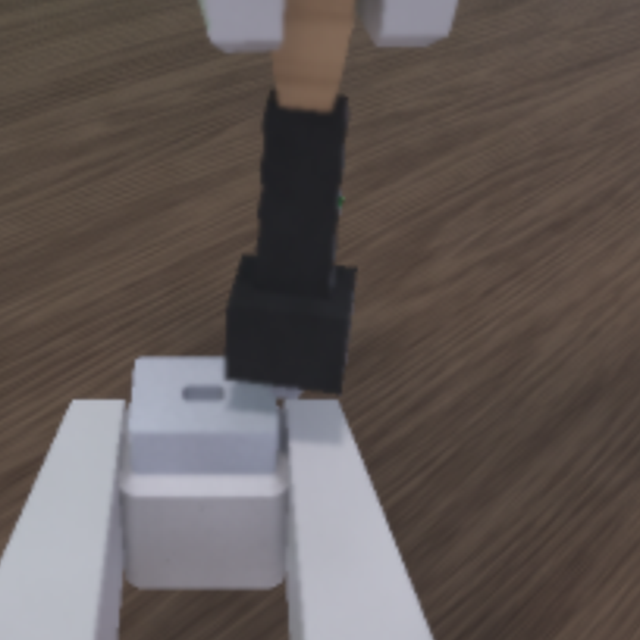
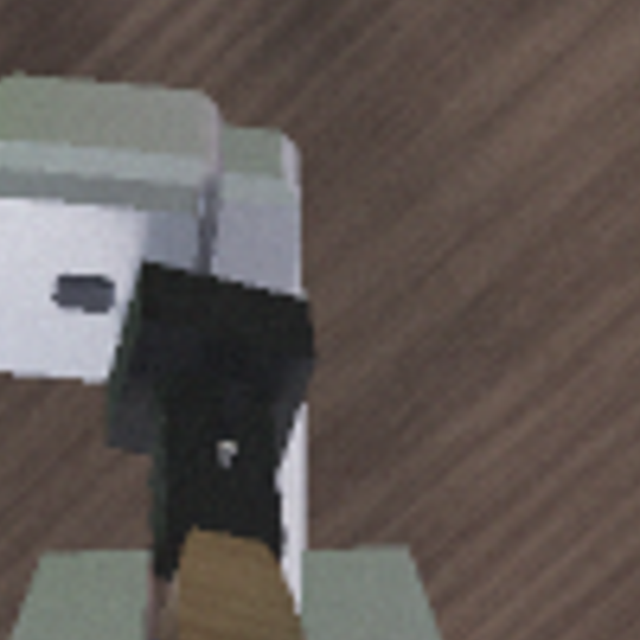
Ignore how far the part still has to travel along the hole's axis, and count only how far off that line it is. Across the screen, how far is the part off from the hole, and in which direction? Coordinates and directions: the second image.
9.0 mm to the right
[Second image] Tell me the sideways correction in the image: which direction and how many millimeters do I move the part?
Left, 9.0 mm
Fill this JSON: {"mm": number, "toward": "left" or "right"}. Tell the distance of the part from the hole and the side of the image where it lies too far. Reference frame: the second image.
{"mm": 9.0, "toward": "right"}
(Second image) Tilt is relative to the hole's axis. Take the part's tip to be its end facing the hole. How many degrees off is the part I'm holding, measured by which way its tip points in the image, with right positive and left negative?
-2°
